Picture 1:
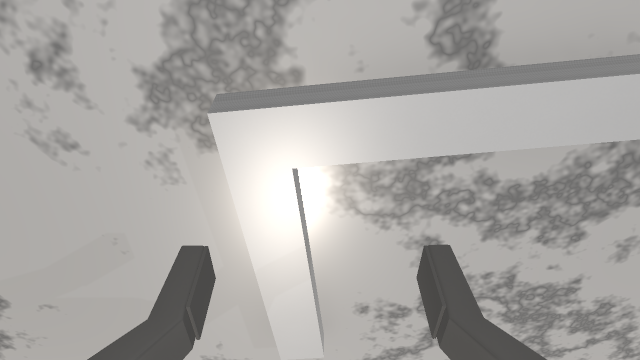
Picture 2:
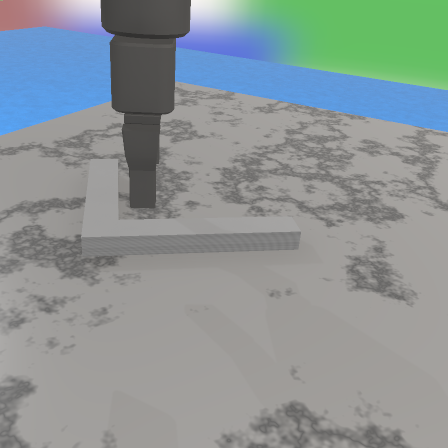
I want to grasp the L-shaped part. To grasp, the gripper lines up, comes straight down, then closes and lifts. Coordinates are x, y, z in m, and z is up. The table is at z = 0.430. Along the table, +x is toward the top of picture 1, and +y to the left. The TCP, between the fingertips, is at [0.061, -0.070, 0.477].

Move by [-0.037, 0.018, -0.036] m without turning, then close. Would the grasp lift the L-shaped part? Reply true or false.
true

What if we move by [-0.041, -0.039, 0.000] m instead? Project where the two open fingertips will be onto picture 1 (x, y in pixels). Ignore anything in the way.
[318, 325] and [495, 324]

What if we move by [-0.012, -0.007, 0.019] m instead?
[227, 327] and [447, 326]

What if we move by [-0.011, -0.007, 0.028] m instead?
[220, 349] and [453, 348]

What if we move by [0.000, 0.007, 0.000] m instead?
[194, 262] and [402, 261]

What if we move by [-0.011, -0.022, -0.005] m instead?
[274, 271] and [467, 270]

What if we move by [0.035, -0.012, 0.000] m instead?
[231, 187] and [473, 187]

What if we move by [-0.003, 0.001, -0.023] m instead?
[221, 224] and [403, 223]

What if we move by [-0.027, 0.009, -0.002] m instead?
[202, 302] and [387, 301]
